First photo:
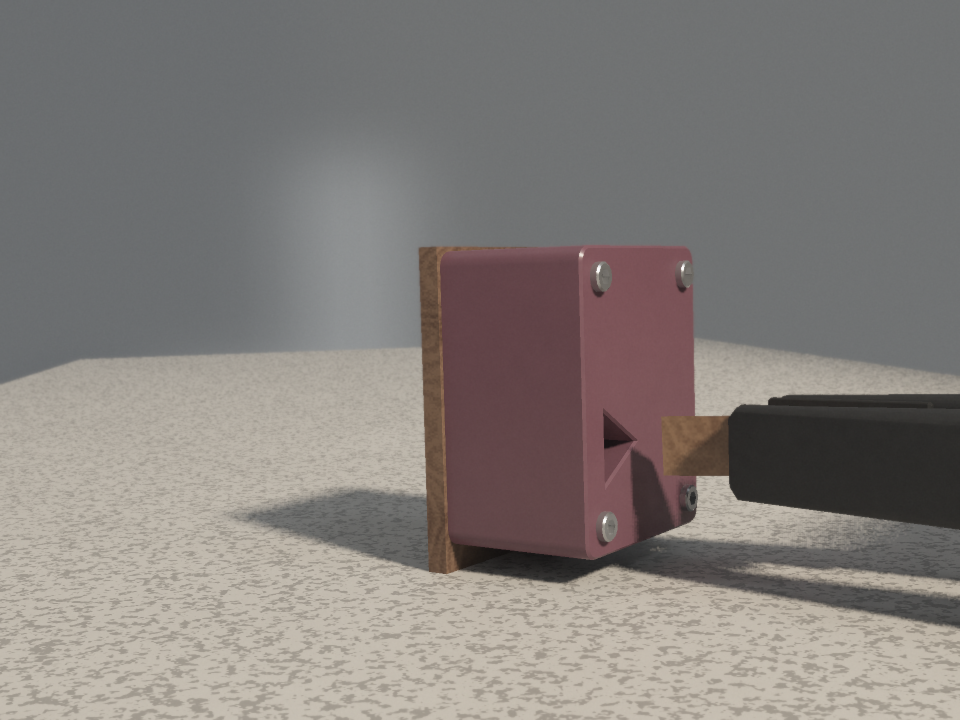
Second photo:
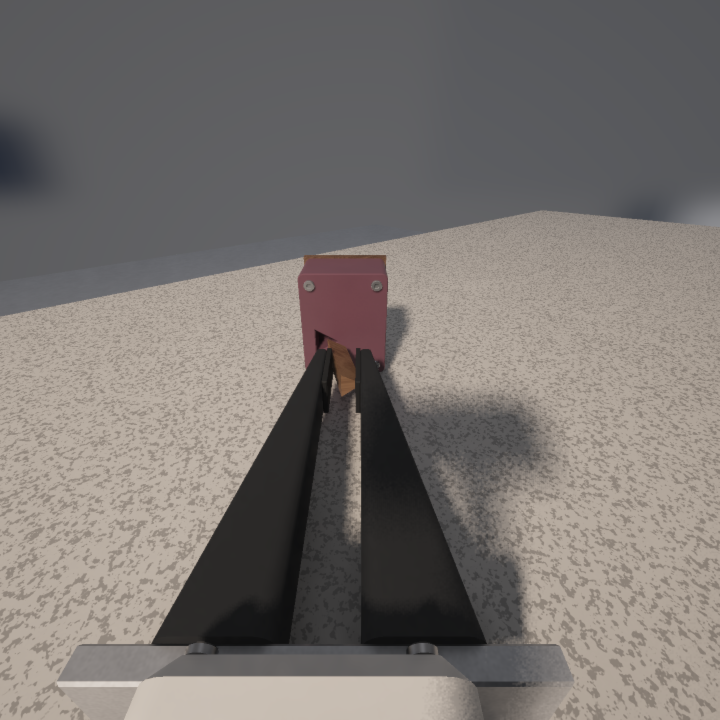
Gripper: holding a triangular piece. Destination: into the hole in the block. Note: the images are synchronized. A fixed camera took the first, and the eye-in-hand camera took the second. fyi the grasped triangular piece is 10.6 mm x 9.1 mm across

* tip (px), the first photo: [666, 443]
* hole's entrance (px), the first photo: [615, 446]
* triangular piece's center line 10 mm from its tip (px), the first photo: [722, 443]
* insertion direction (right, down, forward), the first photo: [-0.82, -0.01, 0.58]
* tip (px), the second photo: [333, 347]
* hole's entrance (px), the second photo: [323, 341]
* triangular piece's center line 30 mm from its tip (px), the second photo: [345, 377]
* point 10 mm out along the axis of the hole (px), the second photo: [321, 350]
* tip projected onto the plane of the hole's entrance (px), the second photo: [334, 341]
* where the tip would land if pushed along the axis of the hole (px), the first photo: [632, 441]
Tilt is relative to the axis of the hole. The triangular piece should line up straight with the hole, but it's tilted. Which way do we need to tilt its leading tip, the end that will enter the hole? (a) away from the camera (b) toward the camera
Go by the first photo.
a
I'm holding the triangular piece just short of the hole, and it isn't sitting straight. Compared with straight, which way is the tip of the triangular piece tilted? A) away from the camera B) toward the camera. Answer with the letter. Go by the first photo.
B
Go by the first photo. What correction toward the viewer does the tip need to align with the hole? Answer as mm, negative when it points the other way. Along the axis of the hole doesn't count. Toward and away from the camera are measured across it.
+6.1
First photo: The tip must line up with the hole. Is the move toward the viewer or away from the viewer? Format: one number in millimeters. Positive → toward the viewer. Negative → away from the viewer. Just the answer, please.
+6.1
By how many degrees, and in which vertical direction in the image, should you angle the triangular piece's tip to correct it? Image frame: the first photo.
3° up
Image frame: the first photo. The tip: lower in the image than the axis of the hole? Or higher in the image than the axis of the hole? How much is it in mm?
higher, 1.0 mm
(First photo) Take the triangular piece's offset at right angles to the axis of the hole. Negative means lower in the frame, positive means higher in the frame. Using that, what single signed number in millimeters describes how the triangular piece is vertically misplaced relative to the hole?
+1.0 mm
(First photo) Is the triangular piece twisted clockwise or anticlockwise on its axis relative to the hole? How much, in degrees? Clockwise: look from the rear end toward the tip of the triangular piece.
0 degrees
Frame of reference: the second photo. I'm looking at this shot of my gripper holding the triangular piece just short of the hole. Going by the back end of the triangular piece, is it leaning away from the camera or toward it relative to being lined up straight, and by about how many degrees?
Toward the camera, 4°
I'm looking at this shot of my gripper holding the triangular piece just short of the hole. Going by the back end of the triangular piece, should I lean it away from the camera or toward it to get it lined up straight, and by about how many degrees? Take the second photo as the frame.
Away from the camera, 4°
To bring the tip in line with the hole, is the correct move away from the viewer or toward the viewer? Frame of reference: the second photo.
away
